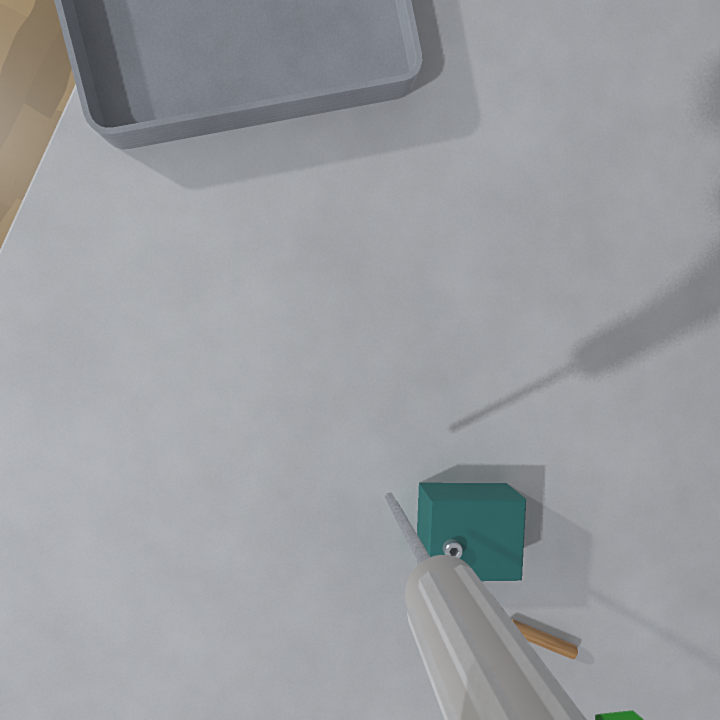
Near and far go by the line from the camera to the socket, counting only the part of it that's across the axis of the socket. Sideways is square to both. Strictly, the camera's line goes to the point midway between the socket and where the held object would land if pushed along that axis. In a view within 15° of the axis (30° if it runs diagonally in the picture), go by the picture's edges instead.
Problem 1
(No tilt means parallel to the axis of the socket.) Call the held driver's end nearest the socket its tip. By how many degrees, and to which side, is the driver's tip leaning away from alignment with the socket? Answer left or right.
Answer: 2 degrees, left
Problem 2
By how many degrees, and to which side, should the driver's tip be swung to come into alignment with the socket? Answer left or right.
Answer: 2 degrees, right
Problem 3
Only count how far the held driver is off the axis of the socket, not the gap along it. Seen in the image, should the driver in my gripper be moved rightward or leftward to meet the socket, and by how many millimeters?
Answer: Rightward, 12 mm
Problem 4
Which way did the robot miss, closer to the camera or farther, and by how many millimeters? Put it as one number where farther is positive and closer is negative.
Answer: -42 mm
